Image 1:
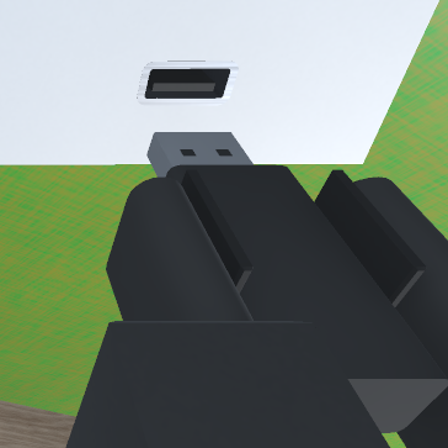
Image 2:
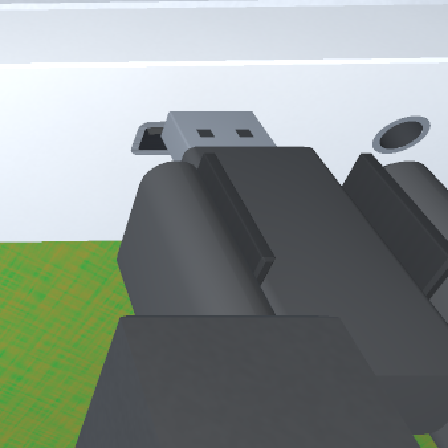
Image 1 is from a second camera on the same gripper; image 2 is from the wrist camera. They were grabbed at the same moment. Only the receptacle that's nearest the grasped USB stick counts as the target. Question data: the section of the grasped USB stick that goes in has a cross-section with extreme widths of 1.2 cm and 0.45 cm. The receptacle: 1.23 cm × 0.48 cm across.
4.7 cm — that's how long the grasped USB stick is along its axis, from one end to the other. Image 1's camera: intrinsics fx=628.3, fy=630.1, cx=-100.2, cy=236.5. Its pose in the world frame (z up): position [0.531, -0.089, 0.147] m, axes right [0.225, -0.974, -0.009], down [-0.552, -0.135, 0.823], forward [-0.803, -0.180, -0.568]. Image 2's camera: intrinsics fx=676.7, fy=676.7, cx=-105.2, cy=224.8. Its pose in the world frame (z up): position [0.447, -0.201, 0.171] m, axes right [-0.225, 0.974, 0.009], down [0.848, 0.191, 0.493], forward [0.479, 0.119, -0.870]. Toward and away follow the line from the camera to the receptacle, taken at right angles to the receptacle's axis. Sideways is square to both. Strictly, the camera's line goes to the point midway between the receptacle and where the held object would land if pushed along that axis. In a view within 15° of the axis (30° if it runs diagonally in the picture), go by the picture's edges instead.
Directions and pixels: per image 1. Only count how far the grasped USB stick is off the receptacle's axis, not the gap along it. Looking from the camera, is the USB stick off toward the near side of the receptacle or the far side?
Far side
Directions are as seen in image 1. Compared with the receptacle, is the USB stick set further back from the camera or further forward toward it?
Further back
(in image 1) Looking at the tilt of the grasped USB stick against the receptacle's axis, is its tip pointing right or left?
right
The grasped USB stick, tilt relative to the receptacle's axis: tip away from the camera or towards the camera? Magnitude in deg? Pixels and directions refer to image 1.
towards, 6 deg
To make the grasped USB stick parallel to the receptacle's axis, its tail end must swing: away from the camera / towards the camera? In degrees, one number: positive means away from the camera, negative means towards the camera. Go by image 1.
-6
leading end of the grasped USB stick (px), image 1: [188, 143]
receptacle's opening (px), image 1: [186, 83]
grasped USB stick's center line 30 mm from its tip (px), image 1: [272, 284]
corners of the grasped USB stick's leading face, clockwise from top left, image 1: [153, 131], [231, 131], [221, 155], [145, 155]
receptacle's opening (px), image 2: [180, 138]
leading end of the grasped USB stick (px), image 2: [205, 123]
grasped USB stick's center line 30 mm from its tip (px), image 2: [296, 275]
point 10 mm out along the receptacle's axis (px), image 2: [199, 184]
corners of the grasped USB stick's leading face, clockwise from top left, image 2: [168, 110], [252, 110], [241, 136], [160, 136]
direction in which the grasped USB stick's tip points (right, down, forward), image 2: [0.00, -0.68, 0.74]
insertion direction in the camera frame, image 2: [-0.01, -0.77, 0.64]
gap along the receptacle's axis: 5 mm
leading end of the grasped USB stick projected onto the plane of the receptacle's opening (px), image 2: [195, 100]
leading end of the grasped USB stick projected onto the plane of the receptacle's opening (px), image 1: [176, 129]
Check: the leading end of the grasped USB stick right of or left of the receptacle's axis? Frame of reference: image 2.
right
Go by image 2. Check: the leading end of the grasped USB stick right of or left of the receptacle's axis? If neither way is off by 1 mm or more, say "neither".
right
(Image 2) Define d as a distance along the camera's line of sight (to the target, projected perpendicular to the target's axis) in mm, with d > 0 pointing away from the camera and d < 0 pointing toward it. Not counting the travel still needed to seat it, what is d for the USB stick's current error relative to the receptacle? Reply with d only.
-7
